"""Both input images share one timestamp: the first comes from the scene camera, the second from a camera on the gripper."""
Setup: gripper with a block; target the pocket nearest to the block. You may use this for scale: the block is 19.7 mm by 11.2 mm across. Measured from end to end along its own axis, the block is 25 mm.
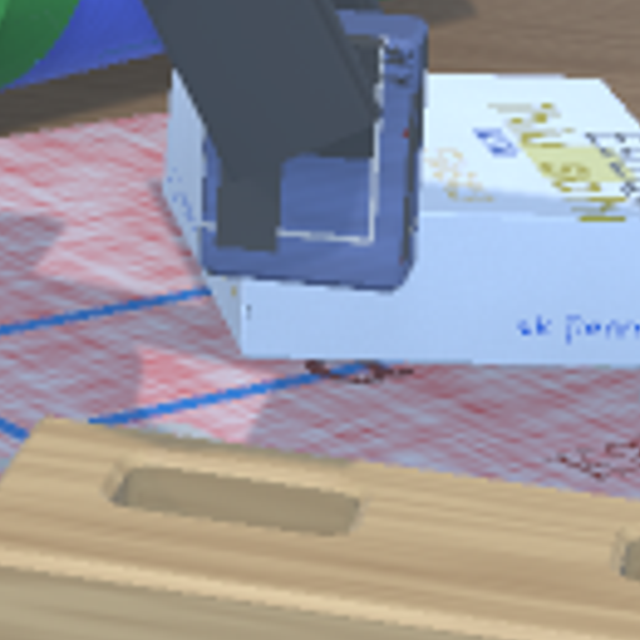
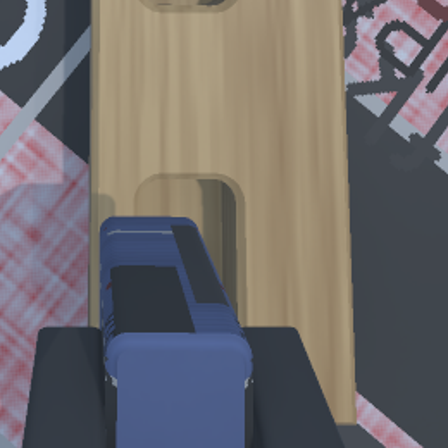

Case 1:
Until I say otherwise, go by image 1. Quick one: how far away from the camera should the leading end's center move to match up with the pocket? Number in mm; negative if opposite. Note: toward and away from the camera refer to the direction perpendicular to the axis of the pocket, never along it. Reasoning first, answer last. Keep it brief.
Image 1: leading end at (307, 270), pocket at (236, 492)
Image 2: leading end at (148, 303), pocket at (189, 262)
Let g be the gap along the axis, d the offset away from image 1's camera, and s the offset to the right in image 1
s ≈ 4.8 mm
In image 1 it looks 21.6 mm out along the axis: 0.94 g + 0.35 d = 21.6
In image 2 it looks -6.2 mm across the axis (right is positive): -0.96 d + 0.29 s = -6.2
Solving: g = 20.0 mm, d = 7.9 mm
Final answer: -7.9
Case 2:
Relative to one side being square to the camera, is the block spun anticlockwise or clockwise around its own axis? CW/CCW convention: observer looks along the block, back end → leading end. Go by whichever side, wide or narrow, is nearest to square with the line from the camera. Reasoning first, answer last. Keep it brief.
Across its leading end, its midline runs from (214, 261) to (400, 279)
Square to the camera, that would run from (212, 265) to (401, 275)
So it's rolled about 8° clockwise
Final answer: Clockwise
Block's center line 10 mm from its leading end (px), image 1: (312, 169)
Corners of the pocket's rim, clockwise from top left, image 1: (134, 451), (365, 484), (343, 535), (104, 500)
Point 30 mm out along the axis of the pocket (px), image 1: (263, 191)
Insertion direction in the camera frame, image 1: [-0.08, 0.96, 0.25]
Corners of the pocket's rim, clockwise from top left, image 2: (140, 180), (237, 181), (240, 346), (140, 346)
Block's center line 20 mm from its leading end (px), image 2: (172, 432)
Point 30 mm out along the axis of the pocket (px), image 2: (247, 392)
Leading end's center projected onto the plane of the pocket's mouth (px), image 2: (131, 236)
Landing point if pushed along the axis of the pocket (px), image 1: (289, 468)
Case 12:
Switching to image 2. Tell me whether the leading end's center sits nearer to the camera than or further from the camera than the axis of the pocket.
Nearer
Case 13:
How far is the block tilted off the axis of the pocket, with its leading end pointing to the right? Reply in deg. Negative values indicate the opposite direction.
+2
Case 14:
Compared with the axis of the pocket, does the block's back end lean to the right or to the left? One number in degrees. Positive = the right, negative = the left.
-2
